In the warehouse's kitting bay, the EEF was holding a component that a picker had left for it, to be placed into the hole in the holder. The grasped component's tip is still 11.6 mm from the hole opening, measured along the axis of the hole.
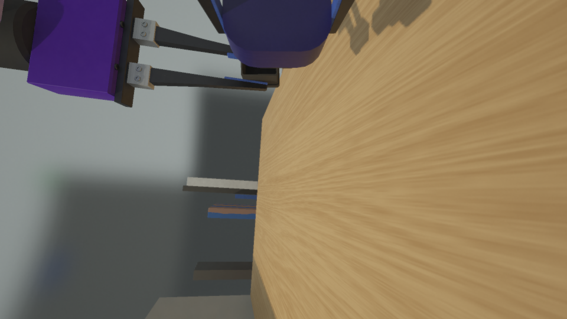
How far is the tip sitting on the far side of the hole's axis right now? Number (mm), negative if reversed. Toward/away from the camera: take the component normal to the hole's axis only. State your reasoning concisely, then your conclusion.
Tip at (275, 60), hole at (259, 65)
Gap along the axis ≈ 11.6 mm
Pushed straight in, it lands at (276, 65)
Its miss has a component of 2.2 px toward the camera
Scale that way ≈ 1.2 px/mm
Offset = 2.2 / 1.2 = 1.8 mm
Answer: -1.8

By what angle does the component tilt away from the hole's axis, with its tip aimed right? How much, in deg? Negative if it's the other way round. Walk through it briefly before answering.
Tip at (275, 60)
50 mm back along its center line: (277, 23)
If it were straight, that would be at (274, 23)
The difference has a component of 2.6 px right
At about 1.73 px/mm, that's 2.6 / 1.73 = 1.5 mm
Its tail end leans asin(1.5 / 50) = 2° that way, so its tip points left
Answer: -2

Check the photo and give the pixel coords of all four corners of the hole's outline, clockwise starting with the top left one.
(242, 57), (276, 57), (276, 74), (242, 74)

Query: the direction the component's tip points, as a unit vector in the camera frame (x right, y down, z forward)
[-0.05, 0.02, 1.00]

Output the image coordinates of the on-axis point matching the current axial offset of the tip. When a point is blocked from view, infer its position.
(258, 59)
